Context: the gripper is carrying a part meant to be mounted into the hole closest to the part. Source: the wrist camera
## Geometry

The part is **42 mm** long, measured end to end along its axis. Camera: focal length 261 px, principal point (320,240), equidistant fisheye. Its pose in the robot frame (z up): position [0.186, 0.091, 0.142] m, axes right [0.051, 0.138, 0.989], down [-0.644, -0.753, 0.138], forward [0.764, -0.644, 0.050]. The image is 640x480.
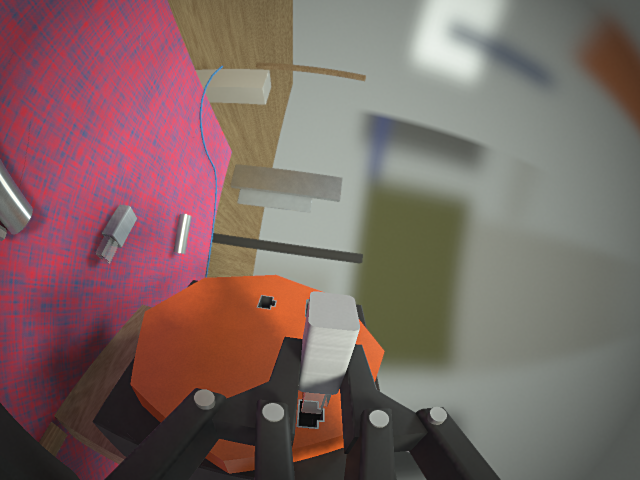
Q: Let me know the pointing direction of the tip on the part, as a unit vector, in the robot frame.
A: [-0.33, -0.94, -0.01]
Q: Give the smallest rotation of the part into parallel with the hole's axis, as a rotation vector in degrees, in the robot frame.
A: [0, 0, 0]
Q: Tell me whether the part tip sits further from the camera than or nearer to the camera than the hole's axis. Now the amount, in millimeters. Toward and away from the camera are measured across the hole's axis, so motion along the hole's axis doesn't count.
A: 0 mm
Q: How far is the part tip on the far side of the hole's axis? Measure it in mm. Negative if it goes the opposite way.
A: 0
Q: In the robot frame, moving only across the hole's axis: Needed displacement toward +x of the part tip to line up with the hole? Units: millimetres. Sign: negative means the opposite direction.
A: 0
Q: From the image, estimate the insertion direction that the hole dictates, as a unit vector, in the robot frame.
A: [-0.32, -0.95, 0.00]
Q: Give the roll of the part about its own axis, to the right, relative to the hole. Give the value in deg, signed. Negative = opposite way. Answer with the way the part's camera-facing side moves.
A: 0
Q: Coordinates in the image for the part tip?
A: (311,400)
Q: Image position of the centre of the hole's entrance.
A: (308,413)
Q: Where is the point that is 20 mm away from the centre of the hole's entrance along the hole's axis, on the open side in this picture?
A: (315,384)
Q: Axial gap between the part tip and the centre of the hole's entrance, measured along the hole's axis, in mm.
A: 10 mm
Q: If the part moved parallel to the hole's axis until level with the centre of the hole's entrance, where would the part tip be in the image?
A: (308,413)
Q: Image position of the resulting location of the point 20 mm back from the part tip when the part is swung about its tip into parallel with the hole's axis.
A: (320,365)
